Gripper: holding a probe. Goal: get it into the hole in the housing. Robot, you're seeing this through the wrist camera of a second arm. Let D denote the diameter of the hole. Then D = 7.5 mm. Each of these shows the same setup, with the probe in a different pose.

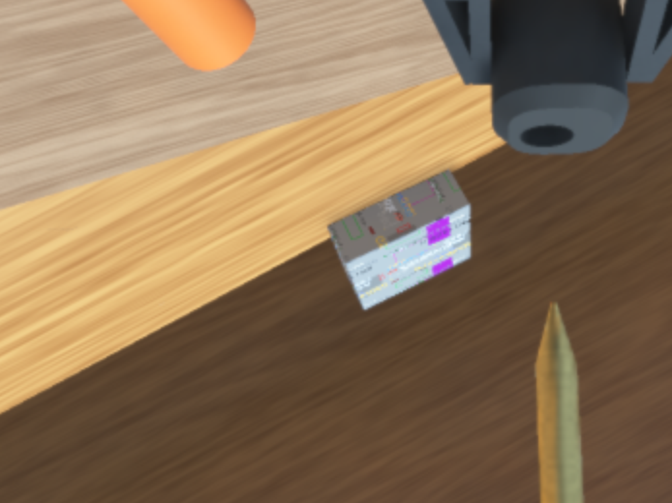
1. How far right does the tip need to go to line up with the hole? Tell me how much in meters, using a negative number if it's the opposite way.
0.000

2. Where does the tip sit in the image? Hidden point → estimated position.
(553, 303)

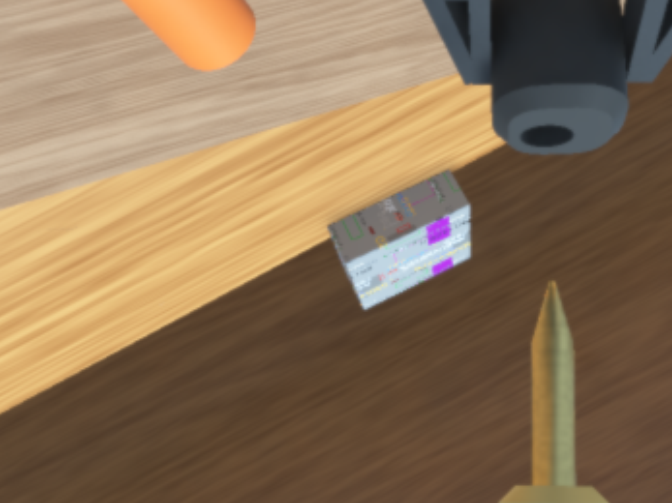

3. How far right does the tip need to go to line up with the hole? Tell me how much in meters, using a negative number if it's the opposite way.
0.000

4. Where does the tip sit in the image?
(552, 281)

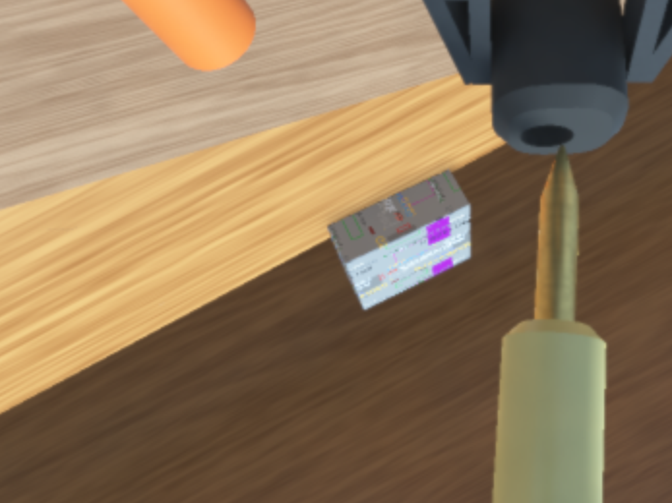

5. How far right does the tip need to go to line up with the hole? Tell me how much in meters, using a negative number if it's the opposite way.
-0.002

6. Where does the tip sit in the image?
(562, 146)

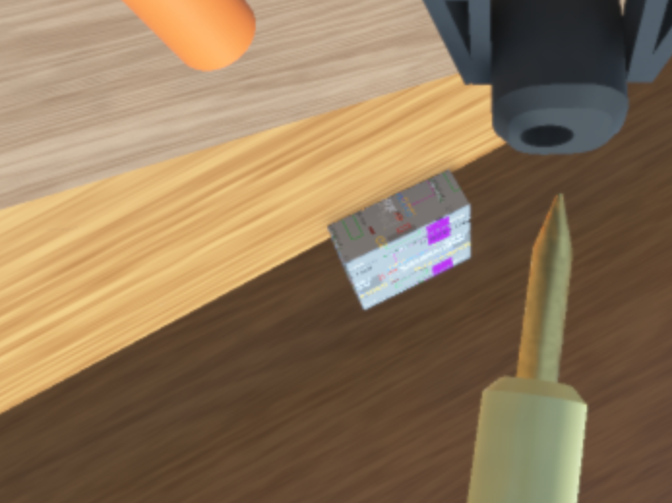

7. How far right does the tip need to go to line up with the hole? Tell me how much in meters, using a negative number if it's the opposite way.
-0.001

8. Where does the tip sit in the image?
(559, 194)

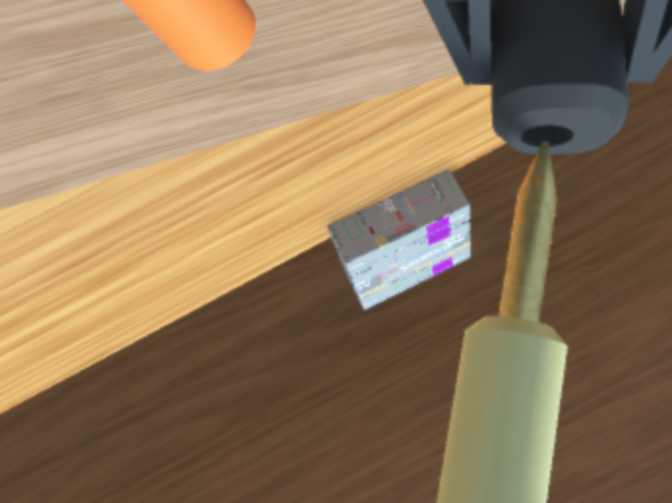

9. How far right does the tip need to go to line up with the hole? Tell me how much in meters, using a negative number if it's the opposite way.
0.000

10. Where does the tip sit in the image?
(545, 141)
